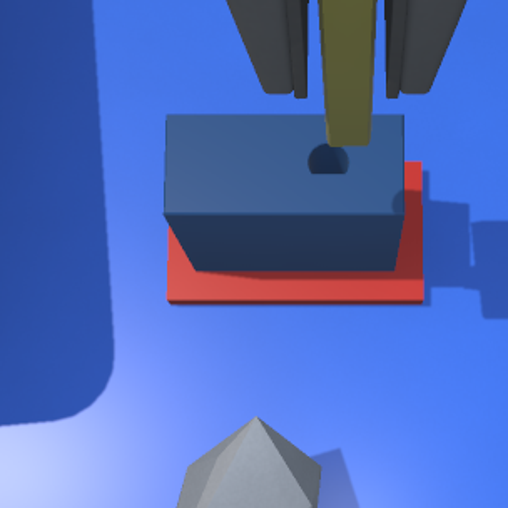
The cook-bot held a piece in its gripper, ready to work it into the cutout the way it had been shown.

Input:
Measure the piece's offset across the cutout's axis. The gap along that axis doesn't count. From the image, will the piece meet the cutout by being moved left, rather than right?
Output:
Yes
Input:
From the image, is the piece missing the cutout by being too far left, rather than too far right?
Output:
No
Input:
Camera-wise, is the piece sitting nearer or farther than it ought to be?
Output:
nearer
